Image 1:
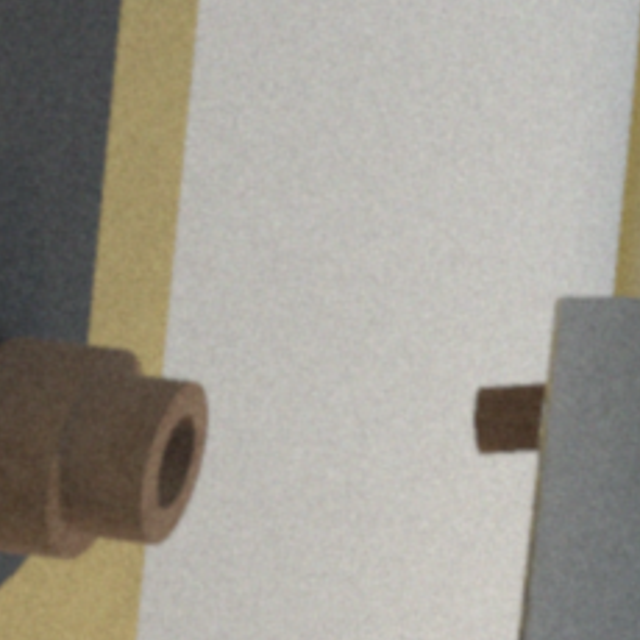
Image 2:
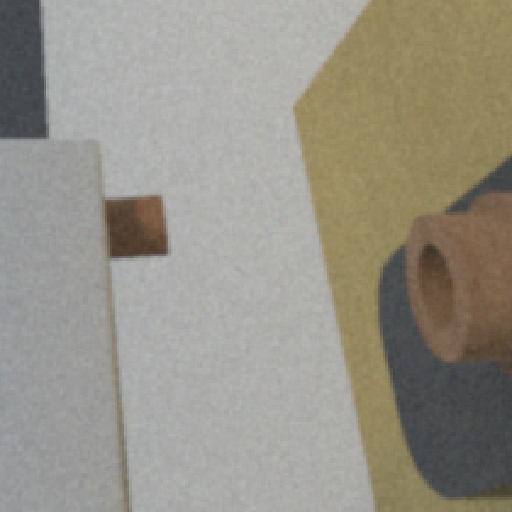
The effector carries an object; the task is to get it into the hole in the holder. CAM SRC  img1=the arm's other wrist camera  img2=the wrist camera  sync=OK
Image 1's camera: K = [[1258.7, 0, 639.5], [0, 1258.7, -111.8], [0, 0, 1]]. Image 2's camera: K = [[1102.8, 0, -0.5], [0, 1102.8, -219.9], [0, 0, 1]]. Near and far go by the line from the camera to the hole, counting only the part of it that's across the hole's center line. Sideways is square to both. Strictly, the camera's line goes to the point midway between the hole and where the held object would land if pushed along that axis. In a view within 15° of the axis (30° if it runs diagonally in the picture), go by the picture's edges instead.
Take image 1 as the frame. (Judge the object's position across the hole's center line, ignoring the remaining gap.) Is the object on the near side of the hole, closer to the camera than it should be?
No
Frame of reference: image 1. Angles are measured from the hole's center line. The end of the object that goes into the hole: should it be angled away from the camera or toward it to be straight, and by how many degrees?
Toward the camera, 5°
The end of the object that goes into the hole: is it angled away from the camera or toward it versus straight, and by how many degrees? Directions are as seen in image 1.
Away from the camera, 5°
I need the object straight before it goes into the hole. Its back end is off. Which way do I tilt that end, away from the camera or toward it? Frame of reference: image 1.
Away from the camera.
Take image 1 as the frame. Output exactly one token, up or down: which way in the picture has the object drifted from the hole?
up
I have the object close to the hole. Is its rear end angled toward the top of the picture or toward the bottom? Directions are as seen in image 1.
Top
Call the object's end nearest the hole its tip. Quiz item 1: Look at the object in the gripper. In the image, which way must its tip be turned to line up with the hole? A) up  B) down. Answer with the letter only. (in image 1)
A
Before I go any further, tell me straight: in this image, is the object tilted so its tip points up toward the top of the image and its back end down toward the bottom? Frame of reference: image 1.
No
